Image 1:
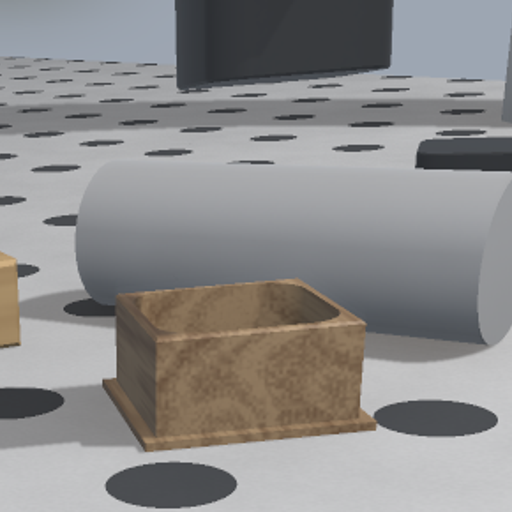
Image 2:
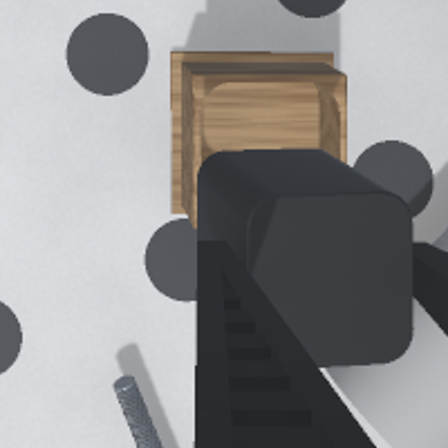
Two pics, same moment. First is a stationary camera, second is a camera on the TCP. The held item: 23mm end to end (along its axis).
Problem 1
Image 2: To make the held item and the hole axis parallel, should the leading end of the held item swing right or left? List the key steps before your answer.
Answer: Leading end at [268, 222]
20 mm back along its center line: [321, 270]
If it were straight, that would be at [305, 271]
The difference has a component of 16.2 px right
At about 7.05 px/mm, that's 16.2 / 7.05 = 2.3 mm
Its rear end leans asin(2.3 / 20) = 7° that way, so its leading end points left
So: Right
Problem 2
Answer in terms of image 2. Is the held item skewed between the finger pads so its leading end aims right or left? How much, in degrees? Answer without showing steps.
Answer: Left, 7 degrees
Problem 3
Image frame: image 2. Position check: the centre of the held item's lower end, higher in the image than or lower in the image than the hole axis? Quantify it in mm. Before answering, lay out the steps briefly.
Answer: Leading end at [268, 222], hole at [270, 151]
Gap along the axis ≈ 31.6 mm
Pushed straight in, it lands at [225, 166]
Its miss has a component of 15.2 px down in the image
Scale that way ≈ 5.09 px/mm
Offset = 15.2 / 5.09 = 3.0 mm
So: Lower, 3.0 mm
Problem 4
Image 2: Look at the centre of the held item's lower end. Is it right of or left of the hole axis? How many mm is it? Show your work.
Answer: Leading end at [268, 222], hole at [270, 151]
Gap along the axis ≈ 31.6 mm
Pushed straight in, it lands at [225, 166]
Its miss has a component of 45.1 px left
Scale that way ≈ 5.09 px/mm
Offset = 45.1 / 5.09 = 8.9 mm
So: Left, 8.9 mm
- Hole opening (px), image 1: [232, 306]
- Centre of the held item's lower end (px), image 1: [279, 79]
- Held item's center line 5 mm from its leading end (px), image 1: [279, 38]
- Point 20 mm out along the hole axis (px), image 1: [236, 165]
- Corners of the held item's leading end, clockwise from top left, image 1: [170, 91], [213, 81], [402, 66], [336, 77]
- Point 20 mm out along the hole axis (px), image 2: [301, 182]
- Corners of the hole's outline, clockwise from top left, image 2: [200, 82], [340, 82], [341, 221], [201, 221]
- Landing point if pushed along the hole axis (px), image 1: [269, 318]
